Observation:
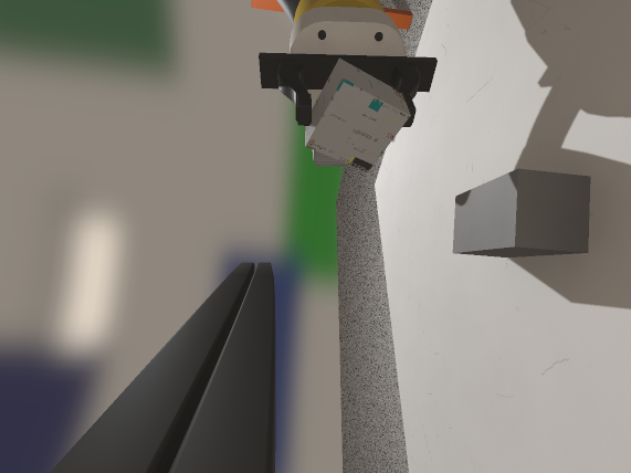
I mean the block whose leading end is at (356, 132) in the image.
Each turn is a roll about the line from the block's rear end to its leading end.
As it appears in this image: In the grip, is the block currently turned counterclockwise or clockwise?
clockwise
